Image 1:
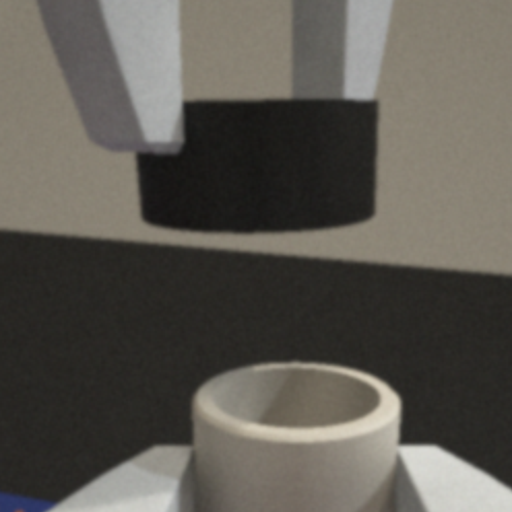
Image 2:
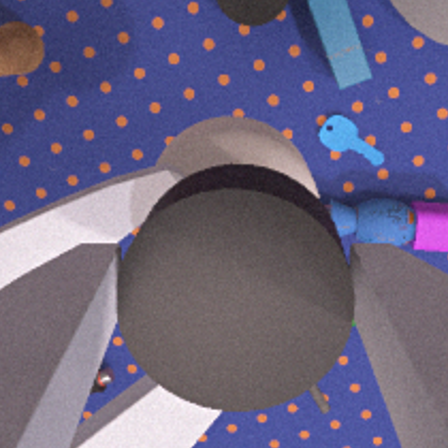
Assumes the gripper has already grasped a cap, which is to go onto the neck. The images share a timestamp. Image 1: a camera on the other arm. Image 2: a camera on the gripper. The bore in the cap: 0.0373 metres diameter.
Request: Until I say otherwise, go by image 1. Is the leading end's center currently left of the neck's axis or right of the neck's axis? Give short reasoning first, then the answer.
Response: Leading end at (259, 214), neck at (296, 394)
Gap along the axis ≈ 30.3 mm
Pushed straight on, it lands at (259, 378)
Its miss has a component of 37.2 px left
Scale that way ≈ 5.5 px/mm
Offset = 37.2 / 5.5 = 6.8 mm
Answer: left
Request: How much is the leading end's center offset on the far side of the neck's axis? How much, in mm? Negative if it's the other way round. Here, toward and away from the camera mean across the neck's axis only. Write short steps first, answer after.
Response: Image 1: leading end at (259, 214), neck at (296, 394)
Image 2: leading end at (239, 264), neck at (229, 258)
Let g be the gap along the axis, d the offset away from image 1's camera, and s the offset to the right in image 1
s ≈ -6.8 mm
In image 1 it looks 31.2 mm out along the axis: 0.93 g + 0.36 d + 0.01 s = 31.2
In image 2 it looks 1.9 mm across the axis (right is positive): 0.77 d + 0.64 s = 1.9
Solving: g = 30.5 mm, d = 8.1 mm
Answer: 8.1
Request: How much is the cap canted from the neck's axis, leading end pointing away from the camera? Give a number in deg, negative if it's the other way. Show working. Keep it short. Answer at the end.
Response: If it were straight, the cap would be seen about 85° from end-on
It's seen about 82° from end-on
Its rear end leans 85 - 82 = 3° towards the camera, so its leading end points away from the camera
Answer: 3
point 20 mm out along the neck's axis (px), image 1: (298, 282)
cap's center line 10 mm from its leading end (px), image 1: (257, 154)
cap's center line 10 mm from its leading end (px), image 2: (236, 284)
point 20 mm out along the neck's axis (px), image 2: (228, 292)
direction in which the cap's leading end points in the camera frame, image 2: [0.03, -0.22, 0.97]
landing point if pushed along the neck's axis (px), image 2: (238, 217)
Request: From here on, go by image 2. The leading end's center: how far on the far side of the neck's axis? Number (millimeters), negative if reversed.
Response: -10.4
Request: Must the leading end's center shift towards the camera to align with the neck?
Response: no
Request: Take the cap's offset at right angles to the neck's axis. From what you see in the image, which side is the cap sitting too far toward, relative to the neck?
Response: The right
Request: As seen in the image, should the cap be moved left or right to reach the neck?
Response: Left
